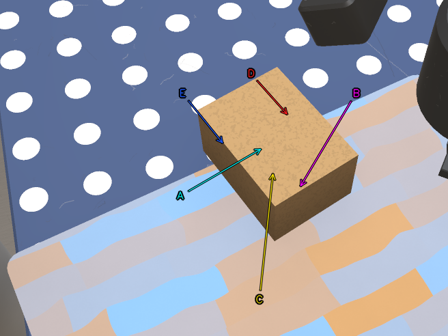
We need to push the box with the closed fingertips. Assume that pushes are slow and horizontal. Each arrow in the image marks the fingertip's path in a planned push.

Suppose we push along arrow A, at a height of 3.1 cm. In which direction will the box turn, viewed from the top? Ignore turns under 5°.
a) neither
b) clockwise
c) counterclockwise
a
